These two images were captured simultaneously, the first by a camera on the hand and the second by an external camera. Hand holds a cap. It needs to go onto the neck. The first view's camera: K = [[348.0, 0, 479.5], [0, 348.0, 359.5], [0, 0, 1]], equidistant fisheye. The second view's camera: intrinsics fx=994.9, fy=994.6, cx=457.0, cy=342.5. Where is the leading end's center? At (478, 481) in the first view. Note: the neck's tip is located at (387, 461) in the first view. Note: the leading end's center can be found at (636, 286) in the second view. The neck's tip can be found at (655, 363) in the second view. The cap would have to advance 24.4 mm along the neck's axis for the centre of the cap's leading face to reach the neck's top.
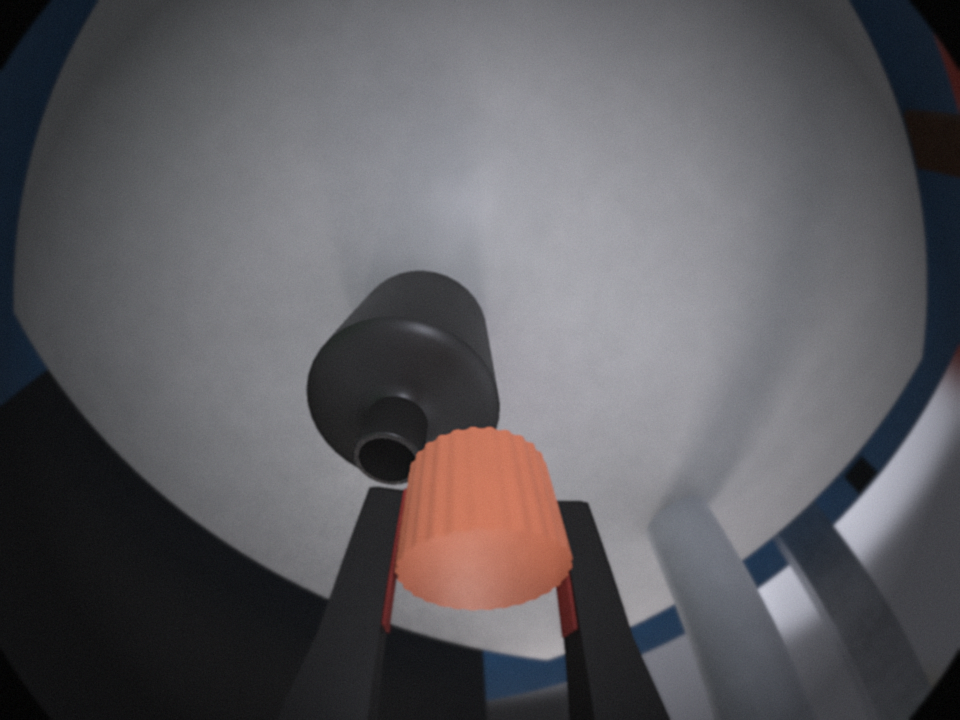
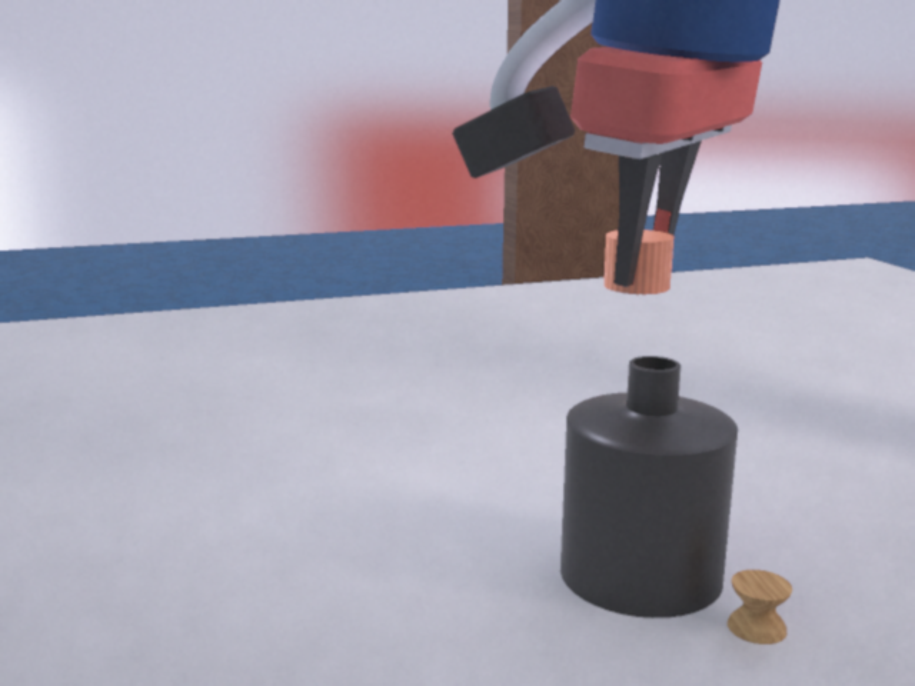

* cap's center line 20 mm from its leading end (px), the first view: (483, 566)
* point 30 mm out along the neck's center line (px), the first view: (367, 546)
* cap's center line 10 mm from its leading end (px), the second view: (638, 263)
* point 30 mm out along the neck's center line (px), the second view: (659, 291)
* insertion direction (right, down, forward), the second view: [-0.01, 0.96, 0.29]
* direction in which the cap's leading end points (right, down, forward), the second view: [-0.01, 0.96, 0.29]
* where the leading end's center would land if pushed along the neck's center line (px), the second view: (633, 341)
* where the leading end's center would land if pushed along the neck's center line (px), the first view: (474, 413)

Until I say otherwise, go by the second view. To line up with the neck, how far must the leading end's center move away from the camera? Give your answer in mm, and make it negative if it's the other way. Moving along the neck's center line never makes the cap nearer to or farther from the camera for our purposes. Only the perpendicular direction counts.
-29

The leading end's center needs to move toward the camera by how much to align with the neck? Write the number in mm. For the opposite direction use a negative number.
29
